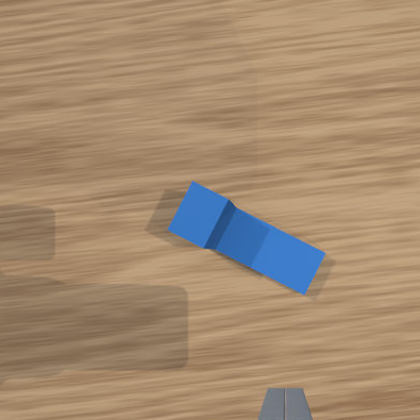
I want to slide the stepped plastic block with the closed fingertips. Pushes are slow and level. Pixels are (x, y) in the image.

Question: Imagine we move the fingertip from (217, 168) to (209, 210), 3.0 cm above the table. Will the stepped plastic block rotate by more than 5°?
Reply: Yes

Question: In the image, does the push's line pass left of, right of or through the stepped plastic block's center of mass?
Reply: Left of it

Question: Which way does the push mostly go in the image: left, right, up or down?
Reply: down
